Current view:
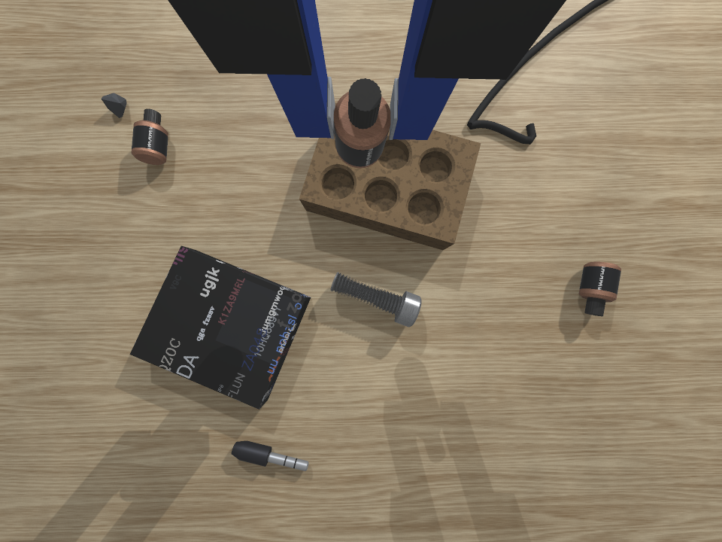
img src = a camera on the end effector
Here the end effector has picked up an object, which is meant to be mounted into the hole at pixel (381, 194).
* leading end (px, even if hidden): (359, 146)
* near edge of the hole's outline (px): (379, 210)
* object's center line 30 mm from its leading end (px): (363, 110)
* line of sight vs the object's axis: 24.1°
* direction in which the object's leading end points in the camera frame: [-0.05, 0.01, 1.00]
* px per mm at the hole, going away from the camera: 1.3
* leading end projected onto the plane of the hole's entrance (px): (359, 199)
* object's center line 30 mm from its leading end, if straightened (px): (359, 103)

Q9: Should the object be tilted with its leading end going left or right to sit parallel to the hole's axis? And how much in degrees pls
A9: right, 3.3°

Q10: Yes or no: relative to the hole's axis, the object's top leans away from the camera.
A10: no

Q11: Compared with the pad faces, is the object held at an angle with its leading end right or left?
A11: left

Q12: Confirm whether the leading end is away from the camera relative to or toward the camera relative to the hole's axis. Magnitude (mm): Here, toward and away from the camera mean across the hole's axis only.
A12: toward, 4.9 mm

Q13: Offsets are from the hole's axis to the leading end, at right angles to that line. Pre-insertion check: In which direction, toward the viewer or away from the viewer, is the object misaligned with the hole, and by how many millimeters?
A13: Toward the viewer, 4.9 mm
